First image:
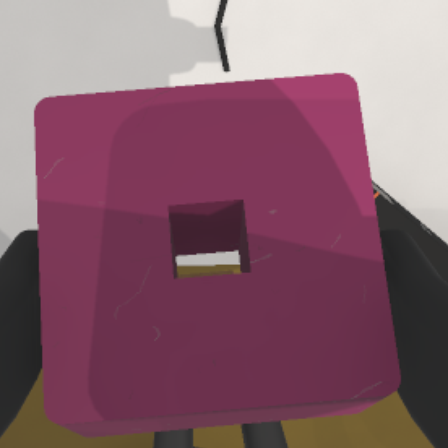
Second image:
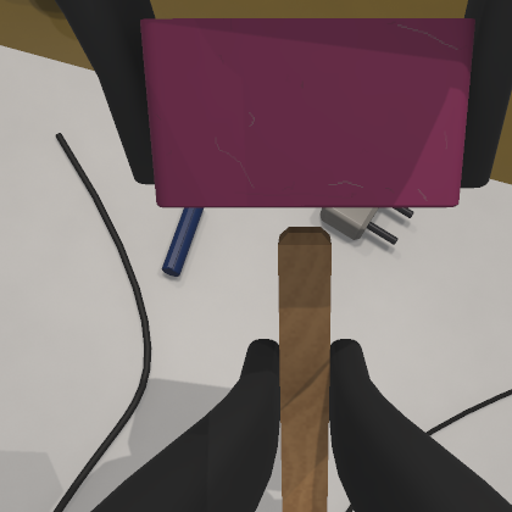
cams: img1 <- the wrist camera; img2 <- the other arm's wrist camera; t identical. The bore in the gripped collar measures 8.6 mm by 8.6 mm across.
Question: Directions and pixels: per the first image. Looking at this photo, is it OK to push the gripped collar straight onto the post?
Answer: Yes. It's lined up and straight, so guide it straight on.
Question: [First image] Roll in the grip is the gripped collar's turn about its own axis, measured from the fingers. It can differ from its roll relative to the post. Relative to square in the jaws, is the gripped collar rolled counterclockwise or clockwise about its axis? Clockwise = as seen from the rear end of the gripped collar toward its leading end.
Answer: Counterclockwise
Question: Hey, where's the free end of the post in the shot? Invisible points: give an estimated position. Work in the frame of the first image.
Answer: (207, 297)
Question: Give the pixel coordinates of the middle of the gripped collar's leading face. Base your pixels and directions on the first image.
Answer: (210, 283)
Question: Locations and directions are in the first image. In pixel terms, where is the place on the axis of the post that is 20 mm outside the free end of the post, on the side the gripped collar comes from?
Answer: (206, 258)
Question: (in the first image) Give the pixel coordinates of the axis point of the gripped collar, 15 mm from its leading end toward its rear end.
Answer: (209, 252)
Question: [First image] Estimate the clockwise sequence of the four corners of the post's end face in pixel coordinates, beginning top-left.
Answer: (188, 281), (223, 278), (227, 312), (191, 315)
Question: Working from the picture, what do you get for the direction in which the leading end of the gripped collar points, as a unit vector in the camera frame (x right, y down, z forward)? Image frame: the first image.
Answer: [0.01, 0.27, 0.96]
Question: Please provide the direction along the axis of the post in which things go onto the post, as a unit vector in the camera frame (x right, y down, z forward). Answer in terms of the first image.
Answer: [0.00, 0.27, 0.96]
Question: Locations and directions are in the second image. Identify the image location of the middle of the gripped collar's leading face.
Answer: (307, 188)
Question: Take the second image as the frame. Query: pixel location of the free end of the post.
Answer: (304, 229)
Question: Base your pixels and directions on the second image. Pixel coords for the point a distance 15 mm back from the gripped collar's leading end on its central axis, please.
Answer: (307, 80)
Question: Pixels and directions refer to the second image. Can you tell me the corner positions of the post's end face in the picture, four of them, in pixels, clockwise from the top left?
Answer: (288, 226), (320, 226), (321, 232), (288, 232)
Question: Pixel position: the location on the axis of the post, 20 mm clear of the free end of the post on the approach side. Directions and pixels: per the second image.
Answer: (304, 88)
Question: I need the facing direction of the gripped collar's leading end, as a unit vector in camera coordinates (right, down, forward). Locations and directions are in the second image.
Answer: [0.00, 0.92, 0.38]
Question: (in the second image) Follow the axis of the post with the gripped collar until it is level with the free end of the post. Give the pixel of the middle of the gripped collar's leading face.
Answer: (307, 229)
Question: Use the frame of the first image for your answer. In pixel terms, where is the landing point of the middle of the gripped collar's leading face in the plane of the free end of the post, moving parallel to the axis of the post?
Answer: (210, 294)
